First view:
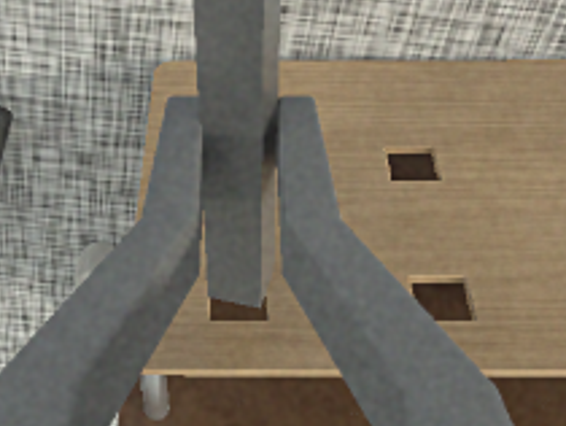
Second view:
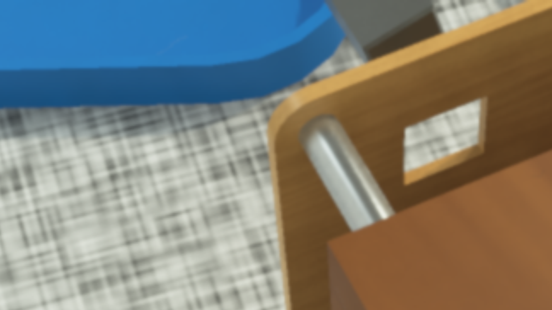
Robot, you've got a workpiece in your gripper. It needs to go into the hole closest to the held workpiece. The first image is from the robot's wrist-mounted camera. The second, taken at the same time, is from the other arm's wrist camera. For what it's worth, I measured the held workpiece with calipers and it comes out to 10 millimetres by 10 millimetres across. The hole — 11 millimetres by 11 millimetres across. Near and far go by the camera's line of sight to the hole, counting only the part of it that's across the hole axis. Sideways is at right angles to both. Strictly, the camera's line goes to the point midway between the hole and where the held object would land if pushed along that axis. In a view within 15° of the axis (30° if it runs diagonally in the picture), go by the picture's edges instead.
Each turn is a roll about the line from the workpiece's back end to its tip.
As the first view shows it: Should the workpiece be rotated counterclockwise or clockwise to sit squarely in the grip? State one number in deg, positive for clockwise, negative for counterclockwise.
-16
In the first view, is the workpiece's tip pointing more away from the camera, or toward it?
Away
